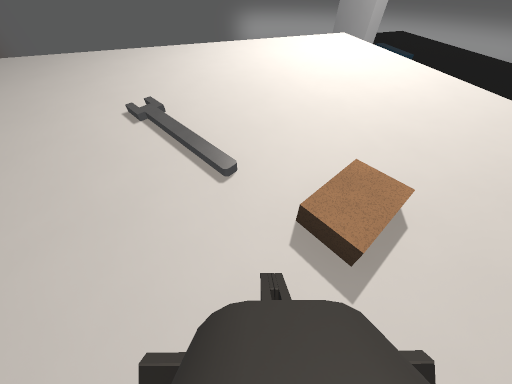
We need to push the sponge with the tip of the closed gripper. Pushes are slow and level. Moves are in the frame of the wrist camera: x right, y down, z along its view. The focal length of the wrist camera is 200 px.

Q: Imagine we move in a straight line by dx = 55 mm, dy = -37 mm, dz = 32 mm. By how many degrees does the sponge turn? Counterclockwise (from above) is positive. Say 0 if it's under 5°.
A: 0

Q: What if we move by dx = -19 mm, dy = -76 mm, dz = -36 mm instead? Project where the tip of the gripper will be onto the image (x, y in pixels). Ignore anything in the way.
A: (239, 173)
